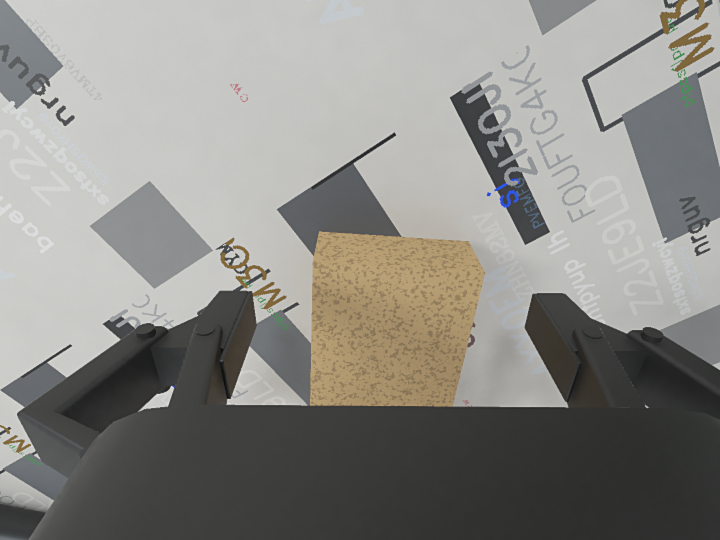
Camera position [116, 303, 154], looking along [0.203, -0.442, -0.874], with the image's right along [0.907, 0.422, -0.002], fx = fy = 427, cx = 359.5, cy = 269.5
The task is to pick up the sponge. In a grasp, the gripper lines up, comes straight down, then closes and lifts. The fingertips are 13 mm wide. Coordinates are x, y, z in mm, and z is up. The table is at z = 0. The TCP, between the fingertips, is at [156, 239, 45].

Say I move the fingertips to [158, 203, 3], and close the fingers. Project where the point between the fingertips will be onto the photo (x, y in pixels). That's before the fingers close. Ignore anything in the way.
[351, 317]

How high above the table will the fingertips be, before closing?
3 mm

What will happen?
A finger hits the sponge on the way in.
